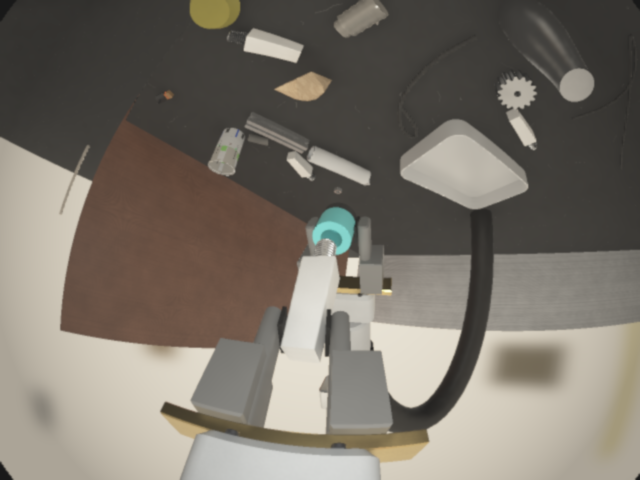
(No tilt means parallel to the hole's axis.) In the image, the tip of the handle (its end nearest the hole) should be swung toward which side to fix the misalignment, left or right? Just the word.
right
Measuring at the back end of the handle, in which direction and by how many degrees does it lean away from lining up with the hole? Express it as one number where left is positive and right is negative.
-6.1°
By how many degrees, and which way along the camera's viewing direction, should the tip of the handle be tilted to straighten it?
2.4° away from the camera
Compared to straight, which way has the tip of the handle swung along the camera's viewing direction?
Toward the camera
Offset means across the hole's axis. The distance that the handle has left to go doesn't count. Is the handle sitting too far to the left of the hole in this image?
Yes
